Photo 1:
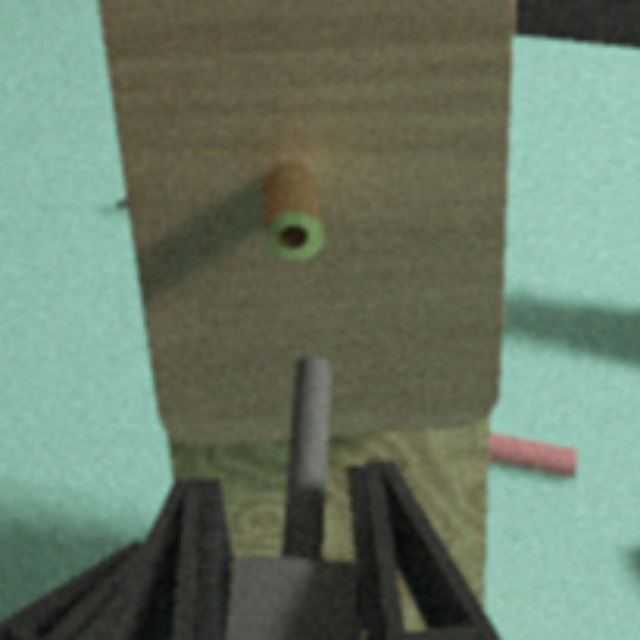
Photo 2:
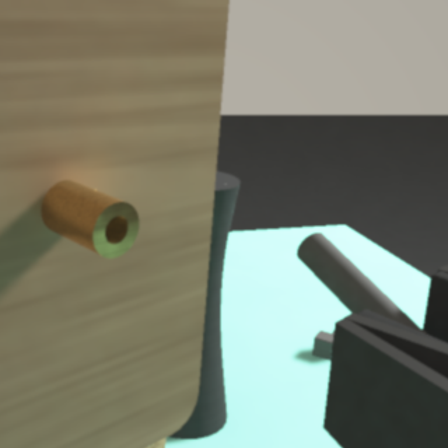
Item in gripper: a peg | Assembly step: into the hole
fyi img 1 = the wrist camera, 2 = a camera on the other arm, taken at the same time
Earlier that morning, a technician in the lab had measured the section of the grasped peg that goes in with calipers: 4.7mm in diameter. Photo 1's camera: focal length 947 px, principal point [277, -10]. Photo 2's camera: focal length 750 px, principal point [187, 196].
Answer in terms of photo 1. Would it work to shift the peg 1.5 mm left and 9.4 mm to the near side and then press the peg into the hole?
No. That move goes the wrong way. Swing the peg's back end 7.7 degrees right and 20.2 degrees to the near side, pivoting on its tip. Move the peg 1.5 mm left and 9.4 mm to the far side. Then push it straight in.
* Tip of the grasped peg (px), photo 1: [313, 363]
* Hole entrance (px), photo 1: [293, 236]
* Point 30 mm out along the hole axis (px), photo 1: [302, 367]
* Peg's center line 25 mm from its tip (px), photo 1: [300, 582]
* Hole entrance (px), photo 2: [116, 230]
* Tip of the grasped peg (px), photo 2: [309, 244]
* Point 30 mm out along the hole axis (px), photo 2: [245, 288]
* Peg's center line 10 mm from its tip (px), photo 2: [358, 293]
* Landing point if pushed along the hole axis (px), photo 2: [125, 176]
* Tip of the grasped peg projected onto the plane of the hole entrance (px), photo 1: [298, 189]
